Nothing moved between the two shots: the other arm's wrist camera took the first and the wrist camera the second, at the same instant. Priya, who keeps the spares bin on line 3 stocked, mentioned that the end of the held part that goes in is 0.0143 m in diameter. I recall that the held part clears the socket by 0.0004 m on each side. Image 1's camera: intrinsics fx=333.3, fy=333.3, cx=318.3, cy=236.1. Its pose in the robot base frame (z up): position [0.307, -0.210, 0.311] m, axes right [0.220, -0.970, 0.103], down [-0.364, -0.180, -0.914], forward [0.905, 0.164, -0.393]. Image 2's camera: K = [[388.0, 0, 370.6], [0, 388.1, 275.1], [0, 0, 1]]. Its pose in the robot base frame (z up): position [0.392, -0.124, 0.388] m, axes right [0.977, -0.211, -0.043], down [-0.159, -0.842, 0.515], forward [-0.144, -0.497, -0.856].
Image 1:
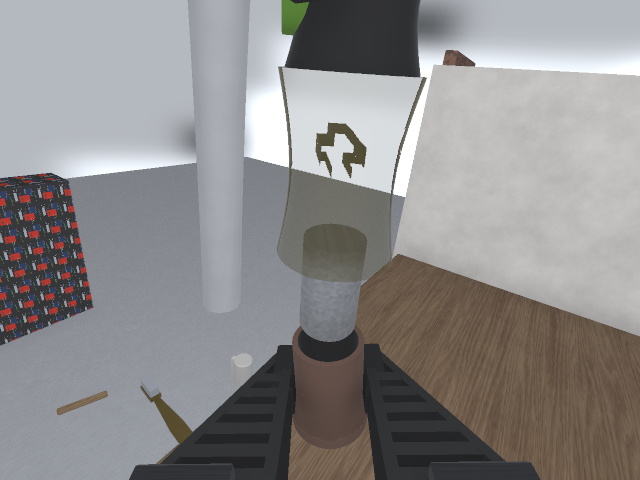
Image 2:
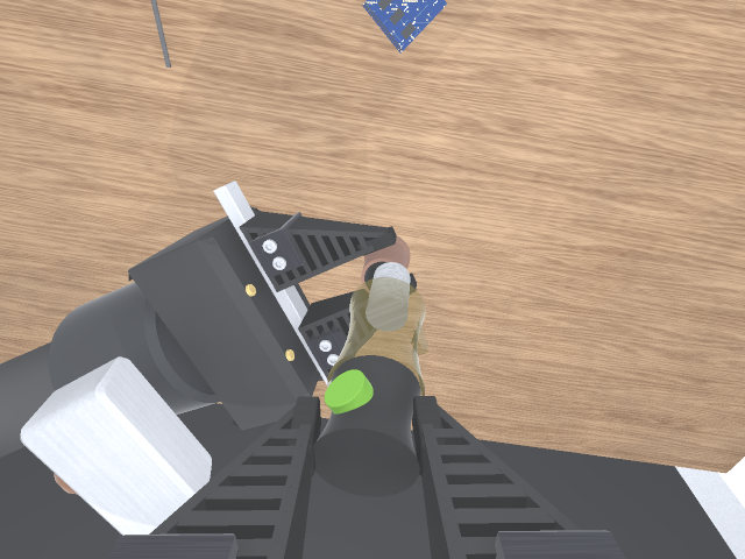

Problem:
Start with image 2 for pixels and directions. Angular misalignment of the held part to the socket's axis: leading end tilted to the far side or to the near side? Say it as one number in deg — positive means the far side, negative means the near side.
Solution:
-6

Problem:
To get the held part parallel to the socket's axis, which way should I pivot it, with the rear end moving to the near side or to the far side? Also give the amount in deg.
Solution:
near side, 6 deg
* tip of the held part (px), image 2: (392, 277)
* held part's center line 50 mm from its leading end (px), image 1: (346, 120)
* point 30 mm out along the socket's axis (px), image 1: (325, 228)

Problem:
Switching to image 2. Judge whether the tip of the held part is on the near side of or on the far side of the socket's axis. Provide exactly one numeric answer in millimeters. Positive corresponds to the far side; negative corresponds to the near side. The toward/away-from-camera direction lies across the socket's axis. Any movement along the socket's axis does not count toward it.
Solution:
-2

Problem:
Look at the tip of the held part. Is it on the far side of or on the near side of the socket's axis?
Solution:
near side
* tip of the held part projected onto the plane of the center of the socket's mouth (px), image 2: (392, 275)
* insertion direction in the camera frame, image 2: [0.11, -0.41, 0.91]
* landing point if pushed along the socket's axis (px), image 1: (327, 328)
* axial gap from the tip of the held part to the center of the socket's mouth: 2 mm
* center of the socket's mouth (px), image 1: (328, 339)

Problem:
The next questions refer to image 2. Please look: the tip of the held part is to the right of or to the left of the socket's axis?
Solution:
right

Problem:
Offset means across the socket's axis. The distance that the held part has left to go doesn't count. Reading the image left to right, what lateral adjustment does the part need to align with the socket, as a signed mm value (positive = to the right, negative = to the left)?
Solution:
-3 mm
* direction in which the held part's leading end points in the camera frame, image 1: [-0.06, 0.89, 0.46]
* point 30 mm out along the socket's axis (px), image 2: (375, 316)
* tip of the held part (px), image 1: (326, 322)
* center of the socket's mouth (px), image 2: (383, 279)
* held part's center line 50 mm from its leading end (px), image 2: (378, 367)

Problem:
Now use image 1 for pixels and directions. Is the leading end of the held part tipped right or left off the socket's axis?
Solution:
left
